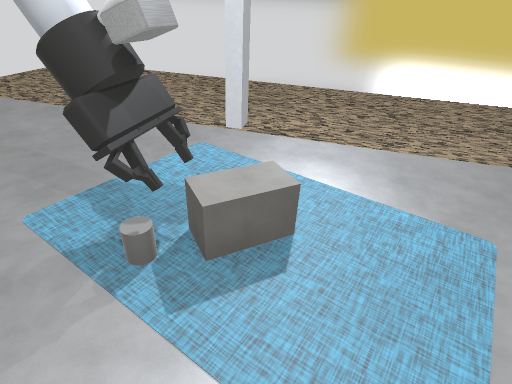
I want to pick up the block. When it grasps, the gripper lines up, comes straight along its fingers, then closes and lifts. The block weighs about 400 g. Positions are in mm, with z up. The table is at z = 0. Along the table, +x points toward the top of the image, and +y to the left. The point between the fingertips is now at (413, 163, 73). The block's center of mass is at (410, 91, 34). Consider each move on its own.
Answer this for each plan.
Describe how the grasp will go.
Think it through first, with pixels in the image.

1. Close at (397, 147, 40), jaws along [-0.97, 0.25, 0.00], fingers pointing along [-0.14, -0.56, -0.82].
Open fingertips: (176, 223) and (200, 193)
Their height above the table: 40 mm
Way in: clear.
The fingers overlap it by 22 mm from their tips.
They meet a corner or a slope.
That's too steep for friction to hold.
Answer: It slips out as the fingers close.

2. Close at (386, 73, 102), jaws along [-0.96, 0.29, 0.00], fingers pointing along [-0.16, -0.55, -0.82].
Open fingertips: (251, 178) and (268, 151)
Their height above the table: 102 mm
Way in: clear.
Between the pads: nothing. They close 37 mm short of it.
Answer: The fingers miss it, and close on air.
